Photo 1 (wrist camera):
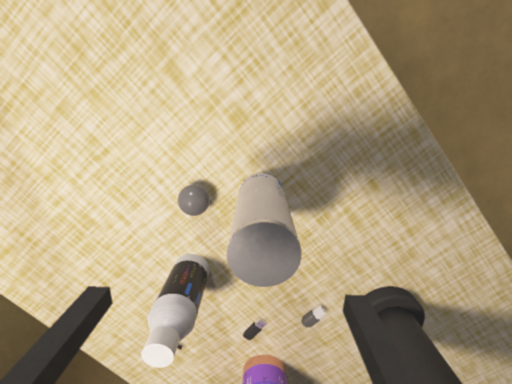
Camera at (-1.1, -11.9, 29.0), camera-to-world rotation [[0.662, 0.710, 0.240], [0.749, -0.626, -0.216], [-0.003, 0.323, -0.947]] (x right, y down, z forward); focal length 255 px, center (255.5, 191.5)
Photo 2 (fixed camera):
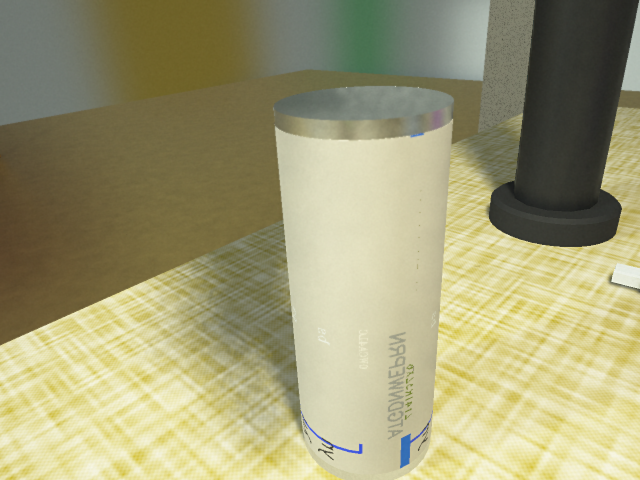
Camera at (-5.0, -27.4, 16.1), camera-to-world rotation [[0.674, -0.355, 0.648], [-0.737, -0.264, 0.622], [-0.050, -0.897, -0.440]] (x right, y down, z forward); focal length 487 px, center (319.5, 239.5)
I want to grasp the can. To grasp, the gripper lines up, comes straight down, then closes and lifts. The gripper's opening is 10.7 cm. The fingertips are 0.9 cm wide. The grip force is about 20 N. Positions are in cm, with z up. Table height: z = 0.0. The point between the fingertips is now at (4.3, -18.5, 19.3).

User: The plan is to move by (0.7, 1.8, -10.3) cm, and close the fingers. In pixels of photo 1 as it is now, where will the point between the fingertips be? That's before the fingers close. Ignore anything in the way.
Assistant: (263, 203)

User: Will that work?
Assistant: No.
